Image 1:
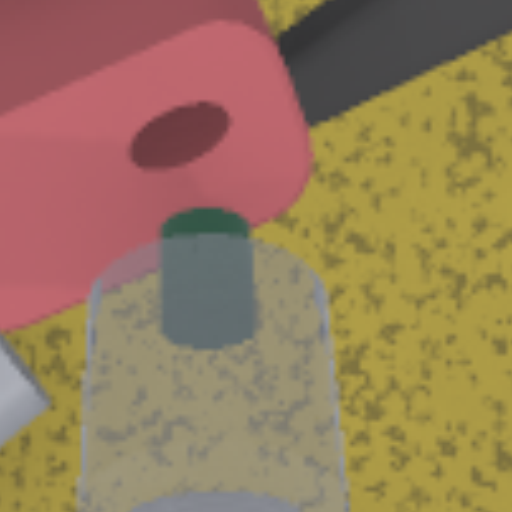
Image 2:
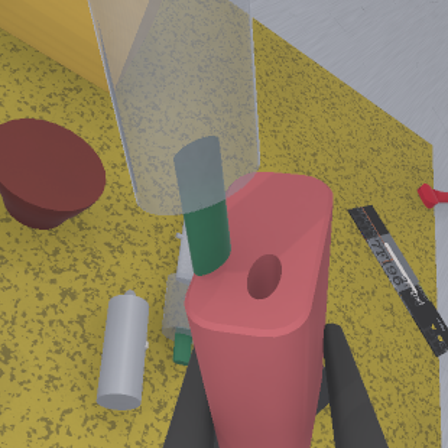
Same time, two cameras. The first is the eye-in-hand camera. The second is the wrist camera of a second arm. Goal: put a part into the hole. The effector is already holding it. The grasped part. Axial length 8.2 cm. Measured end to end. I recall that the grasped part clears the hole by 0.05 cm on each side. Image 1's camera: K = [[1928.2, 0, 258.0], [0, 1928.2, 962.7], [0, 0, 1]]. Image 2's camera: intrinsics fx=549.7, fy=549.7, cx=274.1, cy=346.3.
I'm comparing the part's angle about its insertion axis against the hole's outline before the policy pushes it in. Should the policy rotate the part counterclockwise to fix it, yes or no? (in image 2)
Yes.

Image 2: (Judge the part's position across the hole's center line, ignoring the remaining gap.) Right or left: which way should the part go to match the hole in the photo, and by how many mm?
Right, 6 mm

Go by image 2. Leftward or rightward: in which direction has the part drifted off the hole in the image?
Leftward

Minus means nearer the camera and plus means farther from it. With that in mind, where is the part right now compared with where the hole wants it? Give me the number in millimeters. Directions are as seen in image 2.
+3 mm

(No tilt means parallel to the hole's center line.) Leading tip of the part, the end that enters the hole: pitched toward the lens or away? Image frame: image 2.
Toward the lens

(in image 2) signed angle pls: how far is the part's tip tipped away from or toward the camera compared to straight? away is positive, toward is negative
-7°
